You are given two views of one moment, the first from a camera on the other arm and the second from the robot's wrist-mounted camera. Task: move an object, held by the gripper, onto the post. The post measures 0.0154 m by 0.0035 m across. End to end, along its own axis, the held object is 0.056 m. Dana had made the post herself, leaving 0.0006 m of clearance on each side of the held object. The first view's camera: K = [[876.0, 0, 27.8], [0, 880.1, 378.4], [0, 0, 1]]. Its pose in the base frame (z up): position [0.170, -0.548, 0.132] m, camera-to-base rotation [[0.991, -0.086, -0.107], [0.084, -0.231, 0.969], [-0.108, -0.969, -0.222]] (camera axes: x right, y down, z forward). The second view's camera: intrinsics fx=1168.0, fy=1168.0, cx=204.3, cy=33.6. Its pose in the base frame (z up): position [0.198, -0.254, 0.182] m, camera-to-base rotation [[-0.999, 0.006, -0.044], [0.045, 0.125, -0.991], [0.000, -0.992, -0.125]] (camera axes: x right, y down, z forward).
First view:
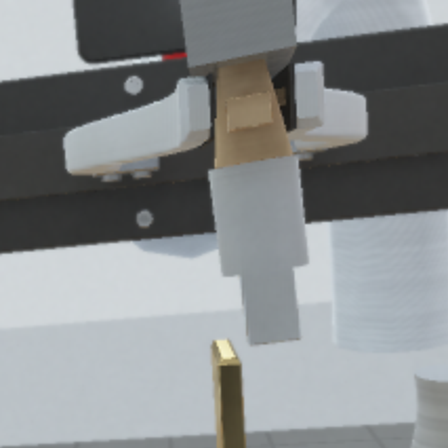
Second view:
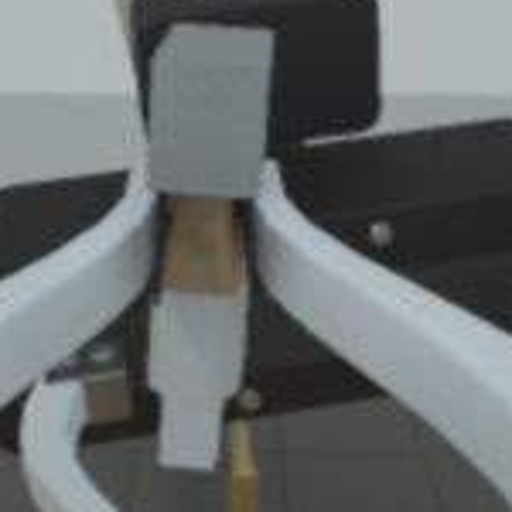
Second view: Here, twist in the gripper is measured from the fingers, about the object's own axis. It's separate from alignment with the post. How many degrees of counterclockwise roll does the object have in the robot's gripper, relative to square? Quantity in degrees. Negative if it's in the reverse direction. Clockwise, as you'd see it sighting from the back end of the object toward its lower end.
-5
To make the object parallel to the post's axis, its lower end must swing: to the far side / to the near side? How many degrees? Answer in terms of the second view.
3 degrees to the near side
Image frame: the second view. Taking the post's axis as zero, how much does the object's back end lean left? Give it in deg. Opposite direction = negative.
-4
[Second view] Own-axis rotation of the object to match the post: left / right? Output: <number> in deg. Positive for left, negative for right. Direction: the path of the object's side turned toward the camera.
-5
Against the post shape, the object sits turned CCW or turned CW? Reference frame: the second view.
CW
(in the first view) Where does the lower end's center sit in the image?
[271, 334]
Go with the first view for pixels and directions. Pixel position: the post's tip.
[225, 348]
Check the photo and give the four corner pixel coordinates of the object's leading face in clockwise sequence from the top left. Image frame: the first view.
[245, 328], [291, 322], [302, 340], [248, 346]
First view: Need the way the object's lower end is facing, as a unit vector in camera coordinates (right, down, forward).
[0.16, 0.97, 0.16]
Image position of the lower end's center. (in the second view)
[192, 432]
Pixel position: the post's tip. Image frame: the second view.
[243, 443]
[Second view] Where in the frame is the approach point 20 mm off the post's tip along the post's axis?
[243, 307]
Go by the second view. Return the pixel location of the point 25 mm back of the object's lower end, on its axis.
[203, 265]
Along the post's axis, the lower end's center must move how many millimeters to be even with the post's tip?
2 mm
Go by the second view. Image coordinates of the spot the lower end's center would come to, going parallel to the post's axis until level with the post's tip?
[192, 443]
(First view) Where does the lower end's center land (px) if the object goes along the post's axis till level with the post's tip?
[272, 344]
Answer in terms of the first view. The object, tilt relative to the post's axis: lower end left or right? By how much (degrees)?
4 degrees right
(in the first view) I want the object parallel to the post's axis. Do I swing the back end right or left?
Right
